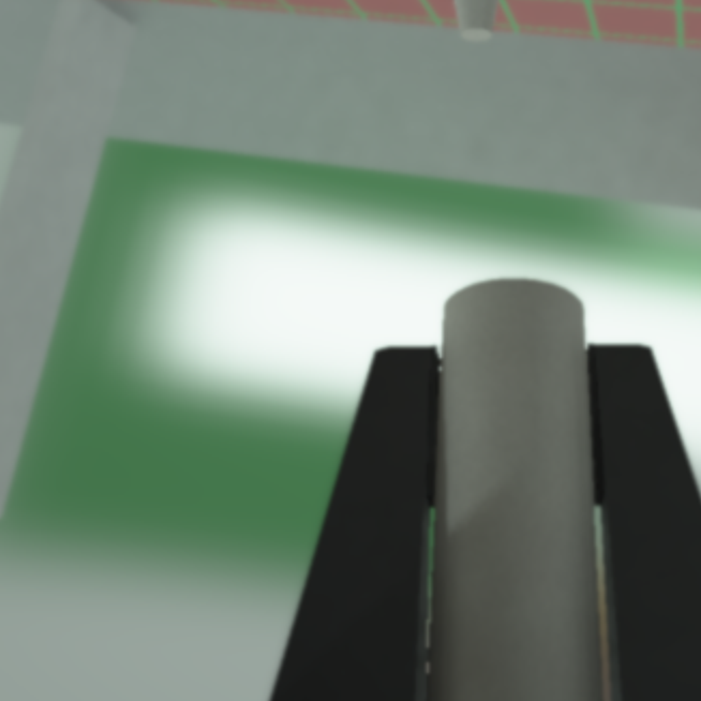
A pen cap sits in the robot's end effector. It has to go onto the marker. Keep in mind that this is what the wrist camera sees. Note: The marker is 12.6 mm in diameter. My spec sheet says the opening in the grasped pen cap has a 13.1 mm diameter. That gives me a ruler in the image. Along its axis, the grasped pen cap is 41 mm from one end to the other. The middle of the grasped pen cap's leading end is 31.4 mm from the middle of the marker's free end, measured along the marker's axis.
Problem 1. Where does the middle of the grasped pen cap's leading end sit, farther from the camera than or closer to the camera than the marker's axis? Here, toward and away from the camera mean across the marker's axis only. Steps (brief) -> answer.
Leading end at [513, 308], marker at [476, 35]
Gap along the axis ≈ 31.4 mm
Pushed straight on, it lands at [510, 60]
Its miss has a component of 25.3 px farther from the camera
Scale that way ≈ 3.14 px/mm
Offset = 25.3 / 3.14 = 8.1 mm
Answer: farther
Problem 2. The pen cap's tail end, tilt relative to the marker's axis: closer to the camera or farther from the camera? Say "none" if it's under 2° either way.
closer
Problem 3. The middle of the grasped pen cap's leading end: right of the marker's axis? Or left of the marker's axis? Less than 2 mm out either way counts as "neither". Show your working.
Leading end at [513, 308], marker at [476, 35]
Gap along the axis ≈ 31.4 mm
Pushed straight on, it lands at [510, 60]
Its miss has a component of 33.8 px right
Scale that way ≈ 8.06 px/mm
Offset = 33.8 / 8.06 = 4.2 mm
Answer: right
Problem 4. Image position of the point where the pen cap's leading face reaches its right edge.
[584, 308]
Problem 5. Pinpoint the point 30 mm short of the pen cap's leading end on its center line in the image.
[514, 587]
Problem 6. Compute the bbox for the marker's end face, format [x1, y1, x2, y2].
[460, 28, 492, 41]
